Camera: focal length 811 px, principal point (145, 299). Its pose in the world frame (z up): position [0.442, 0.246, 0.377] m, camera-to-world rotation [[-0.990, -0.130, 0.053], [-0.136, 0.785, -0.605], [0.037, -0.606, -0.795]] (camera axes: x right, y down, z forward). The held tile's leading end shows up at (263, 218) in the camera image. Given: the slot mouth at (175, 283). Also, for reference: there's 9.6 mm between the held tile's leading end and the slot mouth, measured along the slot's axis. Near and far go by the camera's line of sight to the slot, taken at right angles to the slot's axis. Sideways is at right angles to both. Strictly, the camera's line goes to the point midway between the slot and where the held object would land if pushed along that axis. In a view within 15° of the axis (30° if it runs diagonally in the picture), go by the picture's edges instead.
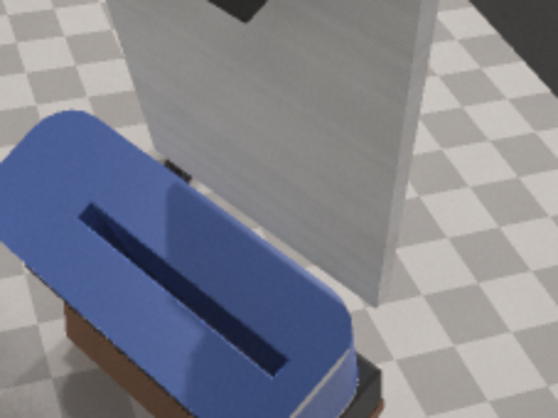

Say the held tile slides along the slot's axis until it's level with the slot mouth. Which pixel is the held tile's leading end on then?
(270, 241)

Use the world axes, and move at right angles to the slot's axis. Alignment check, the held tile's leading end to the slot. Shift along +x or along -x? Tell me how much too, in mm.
+x, 15.6 mm

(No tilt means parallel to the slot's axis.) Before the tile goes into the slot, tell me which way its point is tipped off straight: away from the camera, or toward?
Toward

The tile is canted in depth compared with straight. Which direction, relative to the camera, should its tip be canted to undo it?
Away from the camera

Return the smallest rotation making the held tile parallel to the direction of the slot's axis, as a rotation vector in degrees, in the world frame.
[-5, 4, 0]

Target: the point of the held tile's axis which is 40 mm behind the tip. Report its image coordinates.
(240, 53)

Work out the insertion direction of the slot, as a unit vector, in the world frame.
[-0.26, -0.33, -0.91]

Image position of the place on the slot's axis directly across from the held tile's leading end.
(161, 263)

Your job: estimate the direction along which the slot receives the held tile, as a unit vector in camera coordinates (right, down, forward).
[0.27, 0.32, 0.91]
